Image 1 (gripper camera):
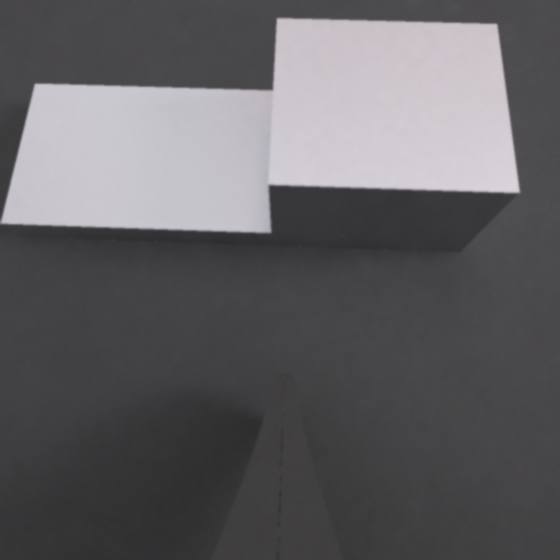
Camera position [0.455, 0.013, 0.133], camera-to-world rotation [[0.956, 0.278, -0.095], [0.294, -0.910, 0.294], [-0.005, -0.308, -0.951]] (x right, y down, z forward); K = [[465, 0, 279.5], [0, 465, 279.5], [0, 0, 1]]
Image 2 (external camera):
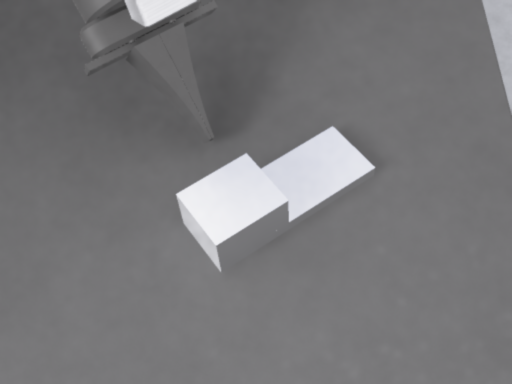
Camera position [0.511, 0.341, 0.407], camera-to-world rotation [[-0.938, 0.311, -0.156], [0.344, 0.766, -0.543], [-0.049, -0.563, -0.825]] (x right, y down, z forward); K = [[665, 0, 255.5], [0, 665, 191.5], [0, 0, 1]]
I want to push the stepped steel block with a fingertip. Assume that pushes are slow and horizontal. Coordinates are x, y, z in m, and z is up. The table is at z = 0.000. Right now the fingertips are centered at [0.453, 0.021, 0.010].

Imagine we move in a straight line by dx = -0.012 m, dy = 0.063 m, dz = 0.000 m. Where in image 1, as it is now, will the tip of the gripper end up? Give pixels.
[305, 177]

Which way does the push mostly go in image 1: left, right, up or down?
up

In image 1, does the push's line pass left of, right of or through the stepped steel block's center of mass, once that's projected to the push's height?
Through it

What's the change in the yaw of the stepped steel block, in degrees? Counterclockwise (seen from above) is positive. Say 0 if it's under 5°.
0

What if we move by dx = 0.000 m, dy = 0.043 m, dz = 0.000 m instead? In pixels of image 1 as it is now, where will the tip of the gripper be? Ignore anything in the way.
[327, 247]
